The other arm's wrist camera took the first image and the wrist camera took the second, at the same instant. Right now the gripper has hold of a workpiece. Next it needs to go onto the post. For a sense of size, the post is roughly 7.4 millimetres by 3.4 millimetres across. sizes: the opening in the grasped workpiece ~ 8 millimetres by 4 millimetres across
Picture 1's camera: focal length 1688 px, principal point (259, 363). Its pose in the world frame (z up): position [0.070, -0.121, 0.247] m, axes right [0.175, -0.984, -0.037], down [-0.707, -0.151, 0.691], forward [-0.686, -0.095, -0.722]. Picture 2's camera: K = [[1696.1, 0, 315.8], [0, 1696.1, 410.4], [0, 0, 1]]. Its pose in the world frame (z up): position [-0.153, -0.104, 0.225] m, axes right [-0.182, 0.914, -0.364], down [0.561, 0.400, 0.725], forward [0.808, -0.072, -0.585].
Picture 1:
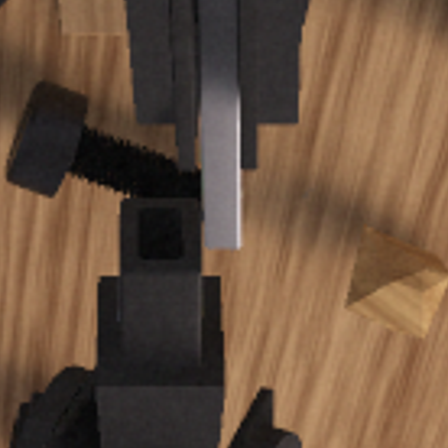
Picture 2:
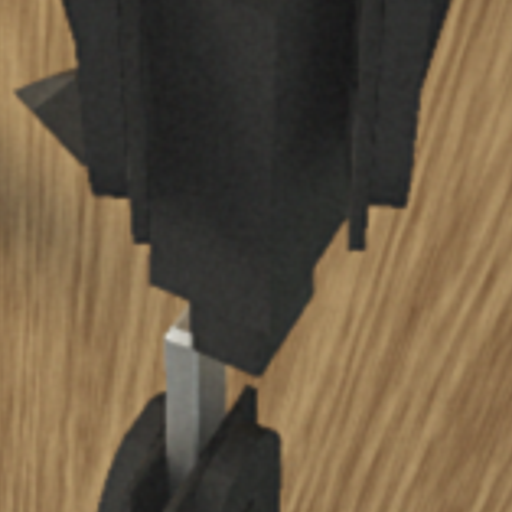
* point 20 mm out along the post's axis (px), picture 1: (226, 372)
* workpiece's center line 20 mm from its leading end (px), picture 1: (159, 397)
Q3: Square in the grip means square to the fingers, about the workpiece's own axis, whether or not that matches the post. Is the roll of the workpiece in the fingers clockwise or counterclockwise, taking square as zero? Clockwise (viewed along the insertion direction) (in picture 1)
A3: clockwise
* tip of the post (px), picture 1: (223, 225)
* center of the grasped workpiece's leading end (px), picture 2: (253, 322)
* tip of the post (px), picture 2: (197, 312)
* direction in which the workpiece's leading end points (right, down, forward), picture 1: [0.04, -0.76, -0.65]
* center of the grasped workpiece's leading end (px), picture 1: (160, 232)
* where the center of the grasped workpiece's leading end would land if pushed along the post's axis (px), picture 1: (159, 224)
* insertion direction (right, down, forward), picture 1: [0.00, -0.66, -0.75]
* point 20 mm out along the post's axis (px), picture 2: (197, 145)
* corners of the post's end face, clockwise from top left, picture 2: (200, 287), (223, 295), (194, 338), (169, 329)
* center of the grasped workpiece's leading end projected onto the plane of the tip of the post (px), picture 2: (252, 330)
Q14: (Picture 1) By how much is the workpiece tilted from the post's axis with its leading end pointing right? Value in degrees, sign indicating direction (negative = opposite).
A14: +2.8
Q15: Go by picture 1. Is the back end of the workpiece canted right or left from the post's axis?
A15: left
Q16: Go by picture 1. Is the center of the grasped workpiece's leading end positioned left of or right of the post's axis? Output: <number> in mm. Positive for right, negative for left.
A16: -6
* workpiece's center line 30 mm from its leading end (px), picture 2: (254, 91)
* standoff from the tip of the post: 1 mm
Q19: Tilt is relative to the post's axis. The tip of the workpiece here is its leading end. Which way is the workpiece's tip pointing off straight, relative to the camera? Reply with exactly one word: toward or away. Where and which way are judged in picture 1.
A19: away
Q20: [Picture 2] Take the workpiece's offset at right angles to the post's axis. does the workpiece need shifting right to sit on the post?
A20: no
